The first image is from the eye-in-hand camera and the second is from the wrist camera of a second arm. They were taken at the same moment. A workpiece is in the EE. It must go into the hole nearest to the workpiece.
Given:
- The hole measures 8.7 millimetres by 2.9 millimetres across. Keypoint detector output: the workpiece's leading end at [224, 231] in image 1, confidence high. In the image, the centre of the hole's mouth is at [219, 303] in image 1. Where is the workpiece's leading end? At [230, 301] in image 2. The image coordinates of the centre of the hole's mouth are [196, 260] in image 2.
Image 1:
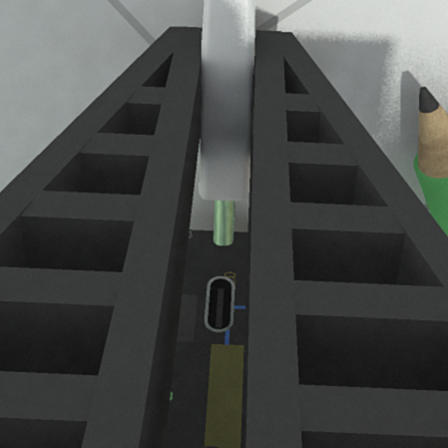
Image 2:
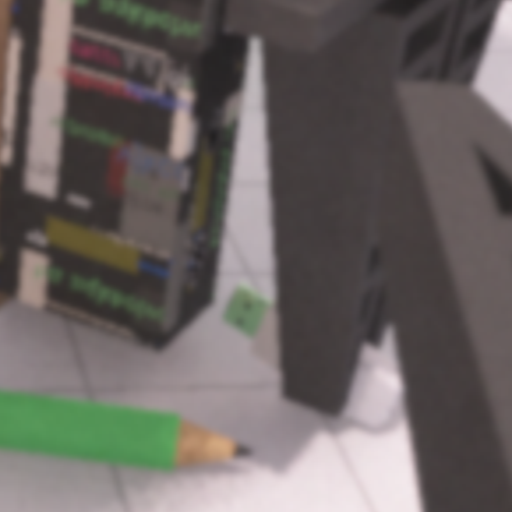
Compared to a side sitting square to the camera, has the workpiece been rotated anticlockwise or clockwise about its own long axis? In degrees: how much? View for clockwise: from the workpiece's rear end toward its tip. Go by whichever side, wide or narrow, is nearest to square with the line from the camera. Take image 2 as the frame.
Can't tell exactly from this view: probably between 3° anticlockwise and 38° anticlockwise. A closer look or another angle would help.
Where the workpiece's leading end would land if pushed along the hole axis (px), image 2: [192, 287]
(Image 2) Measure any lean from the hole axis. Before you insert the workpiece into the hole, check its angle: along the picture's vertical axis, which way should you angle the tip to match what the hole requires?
Down
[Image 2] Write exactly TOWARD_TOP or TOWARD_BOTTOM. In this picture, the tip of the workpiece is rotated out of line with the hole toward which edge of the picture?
TOWARD_TOP
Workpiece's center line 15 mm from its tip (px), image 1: [227, 124]
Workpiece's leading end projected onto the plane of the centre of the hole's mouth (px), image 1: [222, 272]
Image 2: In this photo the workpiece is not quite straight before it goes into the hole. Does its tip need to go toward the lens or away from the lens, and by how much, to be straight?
Away from the lens, 8°
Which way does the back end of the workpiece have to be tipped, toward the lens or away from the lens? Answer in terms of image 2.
Toward the lens
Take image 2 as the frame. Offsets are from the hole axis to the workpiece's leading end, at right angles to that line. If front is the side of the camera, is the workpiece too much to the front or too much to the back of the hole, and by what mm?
Too much to the back, 3 mm.
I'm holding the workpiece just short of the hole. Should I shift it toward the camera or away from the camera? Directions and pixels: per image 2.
I should shift it toward the camera.
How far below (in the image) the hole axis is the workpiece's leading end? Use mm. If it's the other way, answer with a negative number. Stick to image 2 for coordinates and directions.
5
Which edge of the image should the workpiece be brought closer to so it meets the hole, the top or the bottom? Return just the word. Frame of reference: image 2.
top
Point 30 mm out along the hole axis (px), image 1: [226, 112]
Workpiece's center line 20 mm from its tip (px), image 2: [329, 362]
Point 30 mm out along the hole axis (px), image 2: [356, 315]
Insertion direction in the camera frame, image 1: [-0.05, 0.86, 0.51]
